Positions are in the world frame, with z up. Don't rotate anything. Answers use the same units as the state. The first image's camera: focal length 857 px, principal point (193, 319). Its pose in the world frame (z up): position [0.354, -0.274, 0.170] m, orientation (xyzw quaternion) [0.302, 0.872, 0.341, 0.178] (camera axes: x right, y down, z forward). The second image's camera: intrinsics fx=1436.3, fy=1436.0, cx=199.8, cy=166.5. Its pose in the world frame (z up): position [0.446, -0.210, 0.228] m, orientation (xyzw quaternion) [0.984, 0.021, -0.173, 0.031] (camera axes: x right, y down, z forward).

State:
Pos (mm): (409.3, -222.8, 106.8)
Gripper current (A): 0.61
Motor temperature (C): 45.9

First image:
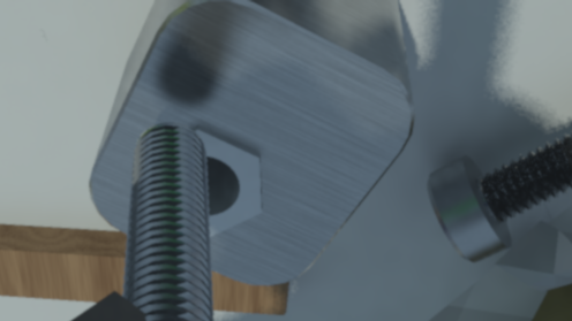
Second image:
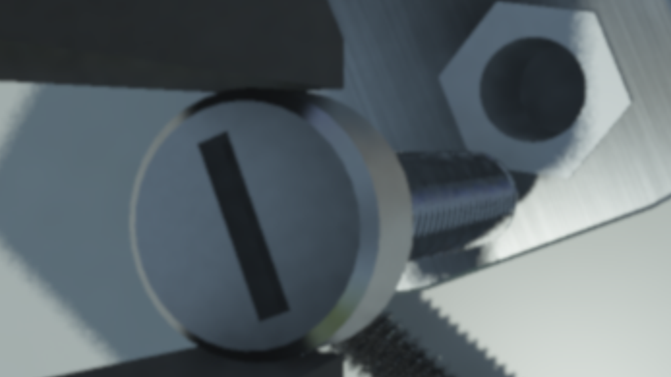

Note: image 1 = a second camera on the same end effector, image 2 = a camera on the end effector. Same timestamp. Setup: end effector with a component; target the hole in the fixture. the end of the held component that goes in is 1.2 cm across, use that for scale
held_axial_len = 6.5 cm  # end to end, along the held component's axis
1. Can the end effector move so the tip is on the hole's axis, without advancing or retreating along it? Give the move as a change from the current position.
(5.5, 13.5, 0.0)

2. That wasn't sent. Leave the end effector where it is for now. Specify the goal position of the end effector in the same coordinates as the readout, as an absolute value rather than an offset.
(409.3, -222.8, 106.8)
